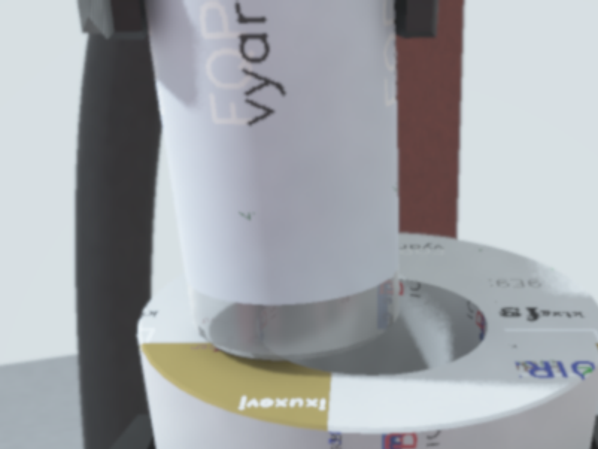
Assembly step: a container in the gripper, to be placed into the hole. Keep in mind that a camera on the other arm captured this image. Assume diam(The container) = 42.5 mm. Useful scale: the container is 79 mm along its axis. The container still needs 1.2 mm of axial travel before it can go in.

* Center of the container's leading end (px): (297, 321)
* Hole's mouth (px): (371, 320)
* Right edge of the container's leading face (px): (389, 316)
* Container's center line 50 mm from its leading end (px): (275, 57)
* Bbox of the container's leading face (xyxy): [204, 289, 388, 359]
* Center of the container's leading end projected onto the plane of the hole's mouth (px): (297, 326)
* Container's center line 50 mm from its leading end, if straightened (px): (284, 58)
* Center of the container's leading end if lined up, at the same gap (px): (371, 315)
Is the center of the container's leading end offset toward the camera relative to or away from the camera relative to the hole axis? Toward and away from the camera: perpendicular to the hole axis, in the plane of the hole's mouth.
Toward
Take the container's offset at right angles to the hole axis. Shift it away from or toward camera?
Away
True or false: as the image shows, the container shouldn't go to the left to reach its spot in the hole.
True
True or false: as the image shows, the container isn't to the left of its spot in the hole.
False
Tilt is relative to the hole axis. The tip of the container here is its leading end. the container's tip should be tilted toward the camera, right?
no
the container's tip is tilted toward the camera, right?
yes
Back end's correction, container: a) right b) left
a
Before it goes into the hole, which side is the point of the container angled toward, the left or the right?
It's angled toward the right.
